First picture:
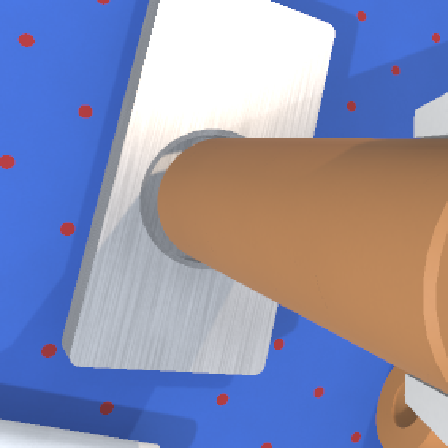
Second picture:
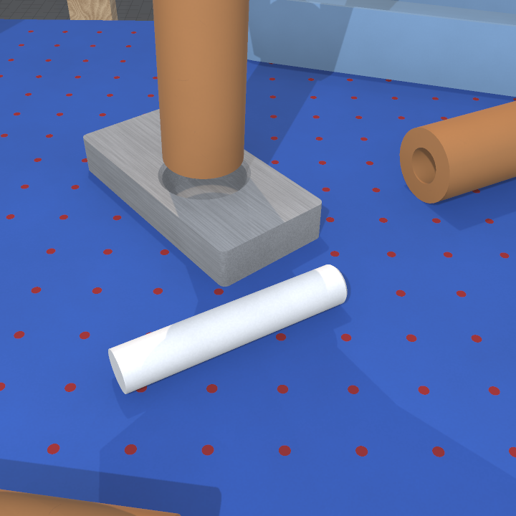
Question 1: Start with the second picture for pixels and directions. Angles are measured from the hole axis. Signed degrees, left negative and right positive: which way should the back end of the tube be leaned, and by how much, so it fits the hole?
-1.8°
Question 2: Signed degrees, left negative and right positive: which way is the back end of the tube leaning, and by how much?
+1.8°
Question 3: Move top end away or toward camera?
away
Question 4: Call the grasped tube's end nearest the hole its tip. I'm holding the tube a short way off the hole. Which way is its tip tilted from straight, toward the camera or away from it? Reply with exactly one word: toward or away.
away
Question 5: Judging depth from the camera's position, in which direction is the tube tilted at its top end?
Toward the camera's position
